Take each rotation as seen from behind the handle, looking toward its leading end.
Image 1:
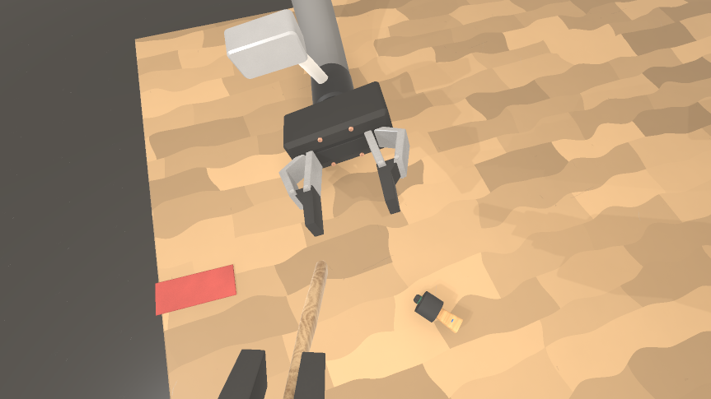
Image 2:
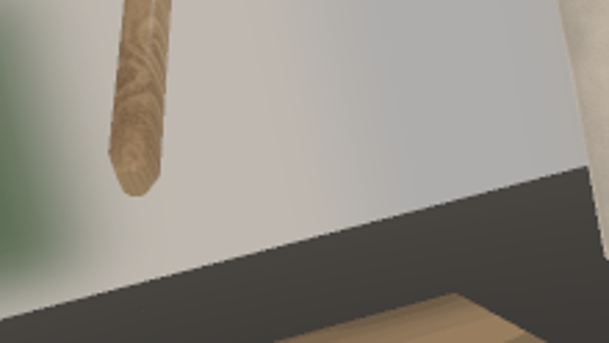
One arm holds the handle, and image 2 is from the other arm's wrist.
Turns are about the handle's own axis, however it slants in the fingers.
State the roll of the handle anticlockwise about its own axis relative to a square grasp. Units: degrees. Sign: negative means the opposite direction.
8

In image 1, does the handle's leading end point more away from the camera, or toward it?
Away
